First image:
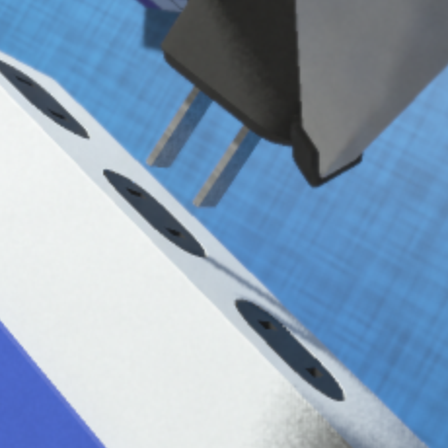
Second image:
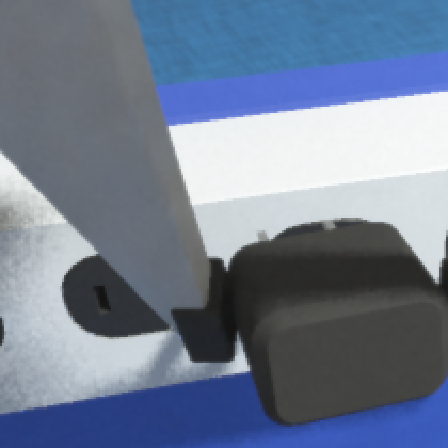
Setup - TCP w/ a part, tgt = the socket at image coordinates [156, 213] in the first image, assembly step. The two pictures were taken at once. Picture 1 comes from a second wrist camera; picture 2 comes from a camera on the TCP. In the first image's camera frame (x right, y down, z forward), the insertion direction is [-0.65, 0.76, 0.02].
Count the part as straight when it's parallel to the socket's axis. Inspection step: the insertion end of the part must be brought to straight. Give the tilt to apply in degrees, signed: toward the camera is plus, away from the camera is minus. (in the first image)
8°

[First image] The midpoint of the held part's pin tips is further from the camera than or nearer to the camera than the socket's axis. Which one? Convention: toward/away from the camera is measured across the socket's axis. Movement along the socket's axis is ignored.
Nearer

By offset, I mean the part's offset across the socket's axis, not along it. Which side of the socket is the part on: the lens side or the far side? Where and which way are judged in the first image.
the lens side

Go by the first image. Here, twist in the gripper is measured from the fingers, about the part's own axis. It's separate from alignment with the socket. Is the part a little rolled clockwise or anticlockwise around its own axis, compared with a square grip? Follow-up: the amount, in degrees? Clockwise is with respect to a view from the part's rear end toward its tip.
3° anticlockwise

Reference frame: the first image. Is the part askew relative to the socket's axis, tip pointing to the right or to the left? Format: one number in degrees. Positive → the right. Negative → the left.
7

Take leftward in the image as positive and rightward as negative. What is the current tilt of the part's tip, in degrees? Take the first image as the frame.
-7°

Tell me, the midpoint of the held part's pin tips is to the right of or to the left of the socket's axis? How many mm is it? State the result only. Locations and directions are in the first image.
0 mm

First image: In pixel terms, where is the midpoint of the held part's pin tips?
[179, 185]

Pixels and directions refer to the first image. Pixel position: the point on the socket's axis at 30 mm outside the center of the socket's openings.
[250, 102]

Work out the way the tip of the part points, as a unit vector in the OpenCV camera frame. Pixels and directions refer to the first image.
[-0.56, 0.81, 0.16]

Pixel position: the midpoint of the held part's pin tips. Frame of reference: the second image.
[295, 240]

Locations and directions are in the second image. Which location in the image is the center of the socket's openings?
[325, 265]

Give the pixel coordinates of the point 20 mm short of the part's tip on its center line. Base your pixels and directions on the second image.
[319, 287]

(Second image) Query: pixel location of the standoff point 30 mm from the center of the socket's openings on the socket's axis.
[357, 359]

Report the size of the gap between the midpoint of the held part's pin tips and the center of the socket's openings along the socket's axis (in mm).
10

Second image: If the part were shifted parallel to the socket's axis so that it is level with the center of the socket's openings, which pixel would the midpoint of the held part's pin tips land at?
[286, 211]

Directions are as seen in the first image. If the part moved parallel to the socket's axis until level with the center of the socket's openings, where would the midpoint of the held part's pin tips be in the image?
[145, 226]

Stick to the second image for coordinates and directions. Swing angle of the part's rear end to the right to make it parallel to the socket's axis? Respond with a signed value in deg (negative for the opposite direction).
-5

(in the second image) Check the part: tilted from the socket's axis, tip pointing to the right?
No
